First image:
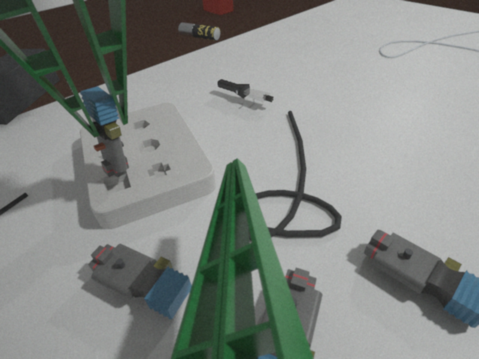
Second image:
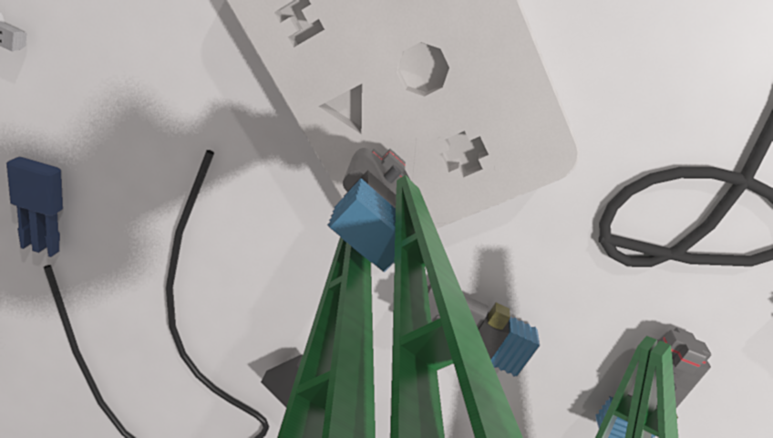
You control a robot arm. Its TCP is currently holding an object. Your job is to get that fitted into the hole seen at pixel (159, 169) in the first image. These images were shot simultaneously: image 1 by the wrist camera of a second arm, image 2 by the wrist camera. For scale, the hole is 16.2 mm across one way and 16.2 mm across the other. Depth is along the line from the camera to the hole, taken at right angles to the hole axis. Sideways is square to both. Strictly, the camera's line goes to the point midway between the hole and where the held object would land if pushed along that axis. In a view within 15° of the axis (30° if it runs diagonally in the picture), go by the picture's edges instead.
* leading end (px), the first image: [116, 170]
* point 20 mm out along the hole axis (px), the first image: [152, 148]
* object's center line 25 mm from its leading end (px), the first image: [109, 141]
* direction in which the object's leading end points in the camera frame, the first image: [-0.04, 0.76, 0.65]
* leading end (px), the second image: [383, 169]
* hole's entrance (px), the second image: [463, 154]
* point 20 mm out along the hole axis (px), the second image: [462, 173]
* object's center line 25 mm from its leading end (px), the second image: [378, 192]
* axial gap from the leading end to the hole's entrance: 4.9 mm
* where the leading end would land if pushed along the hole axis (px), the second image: [385, 165]
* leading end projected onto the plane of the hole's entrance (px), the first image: [118, 175]

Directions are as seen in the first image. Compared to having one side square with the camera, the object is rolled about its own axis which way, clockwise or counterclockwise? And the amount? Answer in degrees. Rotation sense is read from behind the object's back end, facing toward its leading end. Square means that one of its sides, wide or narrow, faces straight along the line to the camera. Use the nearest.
20° counterclockwise

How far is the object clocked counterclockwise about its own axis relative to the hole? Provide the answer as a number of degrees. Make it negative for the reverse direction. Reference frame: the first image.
+20

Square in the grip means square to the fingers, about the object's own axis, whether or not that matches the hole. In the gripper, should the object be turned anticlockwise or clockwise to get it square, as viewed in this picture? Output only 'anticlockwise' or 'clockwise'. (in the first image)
clockwise

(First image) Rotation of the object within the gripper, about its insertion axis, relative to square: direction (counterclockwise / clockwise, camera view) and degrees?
counterclockwise, 11°

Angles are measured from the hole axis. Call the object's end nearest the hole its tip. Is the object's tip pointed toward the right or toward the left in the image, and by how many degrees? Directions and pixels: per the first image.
Toward the left, 7°

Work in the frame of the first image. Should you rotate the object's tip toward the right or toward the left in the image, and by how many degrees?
Toward the right, 7°

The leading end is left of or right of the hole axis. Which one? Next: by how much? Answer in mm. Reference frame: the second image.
27.0 mm left

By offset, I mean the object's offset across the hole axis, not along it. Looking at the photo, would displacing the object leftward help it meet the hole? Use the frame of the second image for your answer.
No
